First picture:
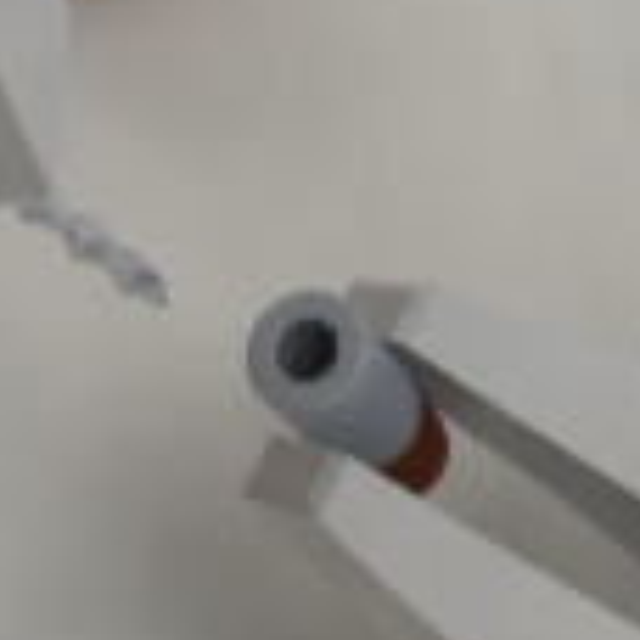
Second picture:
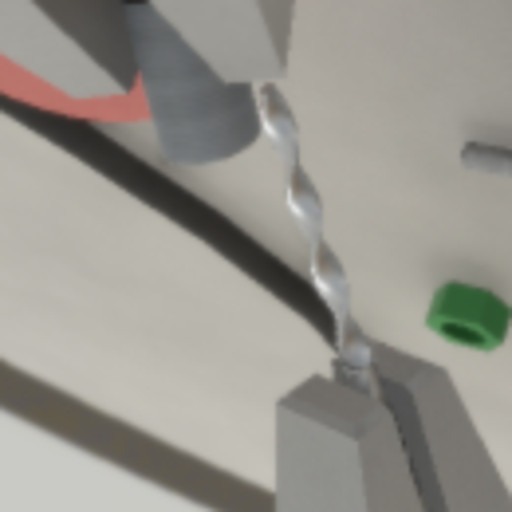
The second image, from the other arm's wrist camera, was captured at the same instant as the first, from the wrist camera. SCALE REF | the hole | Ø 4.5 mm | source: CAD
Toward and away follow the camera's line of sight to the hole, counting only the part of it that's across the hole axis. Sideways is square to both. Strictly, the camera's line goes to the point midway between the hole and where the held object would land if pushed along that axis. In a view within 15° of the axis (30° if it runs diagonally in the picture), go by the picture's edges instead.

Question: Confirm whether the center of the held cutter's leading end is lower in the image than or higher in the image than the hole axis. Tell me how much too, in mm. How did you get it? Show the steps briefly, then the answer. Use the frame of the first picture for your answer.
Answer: Leading end at [152, 292], hole at [304, 348]
Gap along the axis ≈ 0.5 mm
Pushed straight in, it lands at [154, 295]
Its miss has a component of 55.0 px up in the image
Scale that way ≈ 13.87 px/mm
Offset = 55.0 / 13.87 = 4.0 mm
So: 4.0 mm higher
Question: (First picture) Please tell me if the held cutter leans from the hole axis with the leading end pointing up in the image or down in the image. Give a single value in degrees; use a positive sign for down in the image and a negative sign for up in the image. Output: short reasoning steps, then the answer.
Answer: Leading end at [152, 292]
10 mm back along its center line: [97, 251]
If it were straight, that would be at [97, 236]
The difference has a component of 14.3 px down in the image
At about 14.46 px/mm, that's 14.3 / 14.46 = 1.0 mm
Its rear end leans asin(1.0 / 10) = 6° that way, so its leading end points up in the image
So: -6
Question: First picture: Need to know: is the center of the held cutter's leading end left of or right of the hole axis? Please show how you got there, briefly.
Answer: Leading end at [152, 292], hole at [304, 348]
Gap along the axis ≈ 0.5 mm
Pushed straight in, it lands at [154, 295]
Its miss has a component of 156.2 px left
Scale that way ≈ 13.58 px/mm
Offset = 156.2 / 13.58 = 11.5 mm
So: left
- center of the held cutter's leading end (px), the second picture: [267, 88]
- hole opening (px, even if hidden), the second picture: [212, 143]
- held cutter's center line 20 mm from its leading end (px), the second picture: [331, 285]
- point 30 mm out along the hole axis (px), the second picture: [301, 440]
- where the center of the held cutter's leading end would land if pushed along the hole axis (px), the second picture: [266, 82]
